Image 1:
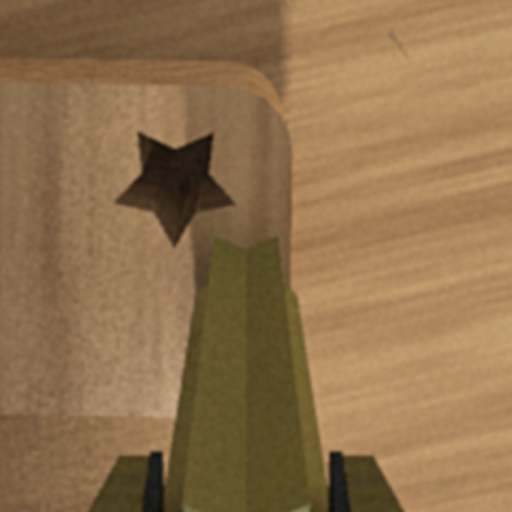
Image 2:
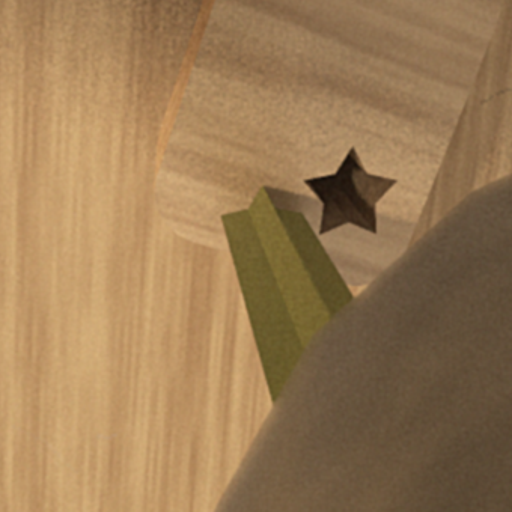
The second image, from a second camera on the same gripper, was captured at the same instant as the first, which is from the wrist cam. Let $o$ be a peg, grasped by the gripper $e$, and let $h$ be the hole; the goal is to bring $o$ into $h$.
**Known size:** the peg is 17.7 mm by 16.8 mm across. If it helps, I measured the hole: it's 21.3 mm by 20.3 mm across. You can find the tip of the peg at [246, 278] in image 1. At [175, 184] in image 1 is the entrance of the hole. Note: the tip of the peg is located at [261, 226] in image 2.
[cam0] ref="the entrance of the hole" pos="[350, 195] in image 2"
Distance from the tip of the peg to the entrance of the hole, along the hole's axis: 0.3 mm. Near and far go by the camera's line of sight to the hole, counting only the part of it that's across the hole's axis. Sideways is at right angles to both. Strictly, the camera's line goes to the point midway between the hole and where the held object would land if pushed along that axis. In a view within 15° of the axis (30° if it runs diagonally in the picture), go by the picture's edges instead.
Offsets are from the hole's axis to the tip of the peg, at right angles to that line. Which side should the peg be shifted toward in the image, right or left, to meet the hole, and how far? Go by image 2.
Right, 20.0 mm
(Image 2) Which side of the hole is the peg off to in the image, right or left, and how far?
Left, 20.0 mm
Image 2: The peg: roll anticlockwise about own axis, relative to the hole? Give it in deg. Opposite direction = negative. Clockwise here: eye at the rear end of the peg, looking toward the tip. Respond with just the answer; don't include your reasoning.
+0.8
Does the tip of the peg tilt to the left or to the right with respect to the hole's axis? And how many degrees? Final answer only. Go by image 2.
left, 0.9 degrees
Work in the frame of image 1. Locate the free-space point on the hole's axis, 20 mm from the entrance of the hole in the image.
[168, 209]
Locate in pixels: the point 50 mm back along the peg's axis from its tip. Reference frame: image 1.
[246, 378]
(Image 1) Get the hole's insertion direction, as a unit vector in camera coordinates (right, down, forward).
[-0.01, -0.03, 1.00]
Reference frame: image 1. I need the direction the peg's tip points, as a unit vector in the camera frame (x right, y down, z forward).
[0.00, -0.02, 1.00]
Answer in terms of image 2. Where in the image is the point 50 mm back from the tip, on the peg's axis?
[300, 318]
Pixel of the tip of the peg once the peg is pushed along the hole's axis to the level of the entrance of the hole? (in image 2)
[261, 226]
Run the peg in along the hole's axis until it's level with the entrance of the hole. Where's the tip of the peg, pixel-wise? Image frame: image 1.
[246, 278]
